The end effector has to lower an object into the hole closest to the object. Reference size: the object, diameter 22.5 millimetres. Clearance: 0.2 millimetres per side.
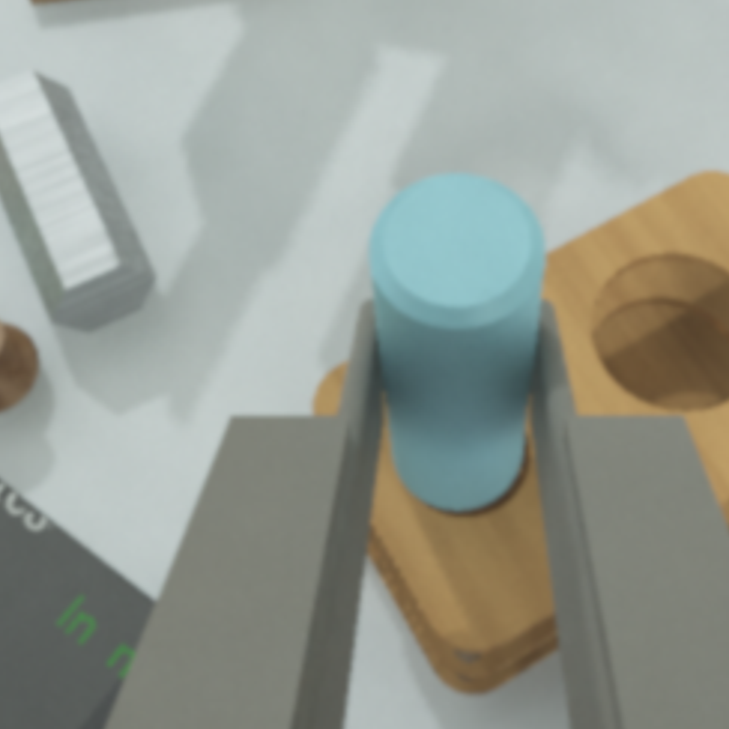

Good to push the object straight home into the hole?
No. Shift the object 1.3 mm right. Then push it straight in.
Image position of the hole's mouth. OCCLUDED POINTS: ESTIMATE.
(464, 452)
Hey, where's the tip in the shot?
(457, 450)
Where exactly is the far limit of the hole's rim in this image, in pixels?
(464, 391)
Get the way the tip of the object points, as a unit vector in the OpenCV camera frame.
[0.00, 0.53, 0.85]
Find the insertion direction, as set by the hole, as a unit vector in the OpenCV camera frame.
[0.00, 0.53, 0.85]
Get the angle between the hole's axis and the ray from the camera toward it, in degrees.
20
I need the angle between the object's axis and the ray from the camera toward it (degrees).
21
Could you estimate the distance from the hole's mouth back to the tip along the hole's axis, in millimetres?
0.2
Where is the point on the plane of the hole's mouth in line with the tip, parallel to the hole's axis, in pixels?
(457, 450)
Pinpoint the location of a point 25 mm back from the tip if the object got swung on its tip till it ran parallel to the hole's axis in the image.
(457, 393)
